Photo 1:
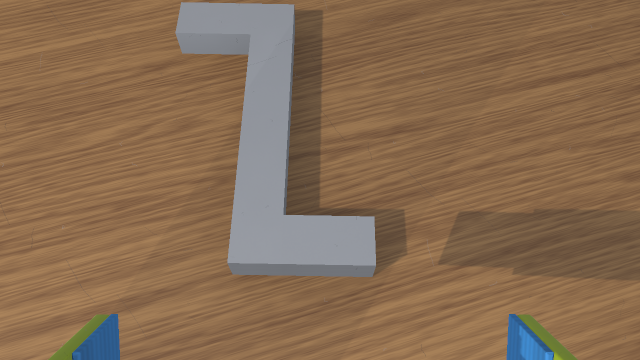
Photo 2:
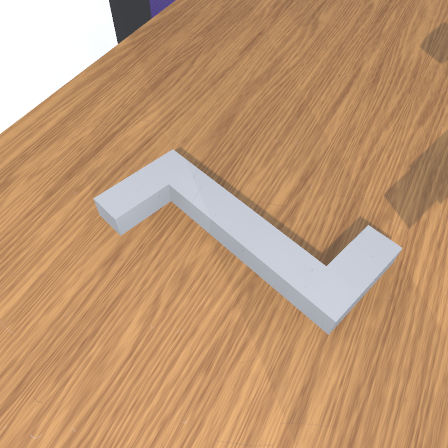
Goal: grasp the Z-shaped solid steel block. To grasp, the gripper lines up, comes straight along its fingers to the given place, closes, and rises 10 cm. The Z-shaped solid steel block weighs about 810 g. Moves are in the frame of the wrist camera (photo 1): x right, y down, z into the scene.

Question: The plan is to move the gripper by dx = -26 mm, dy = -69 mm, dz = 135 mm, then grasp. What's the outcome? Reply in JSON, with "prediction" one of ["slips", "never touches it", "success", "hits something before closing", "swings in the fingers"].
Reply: {"prediction": "never touches it"}
